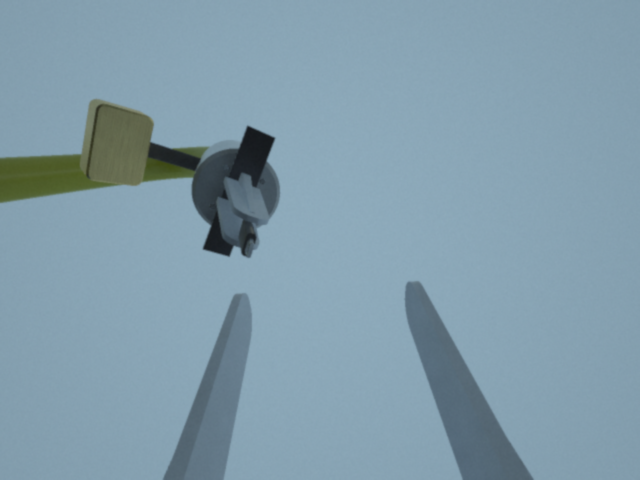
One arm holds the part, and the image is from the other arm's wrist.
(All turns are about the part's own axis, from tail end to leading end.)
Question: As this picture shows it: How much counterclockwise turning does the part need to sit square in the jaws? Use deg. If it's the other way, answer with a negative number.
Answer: -5
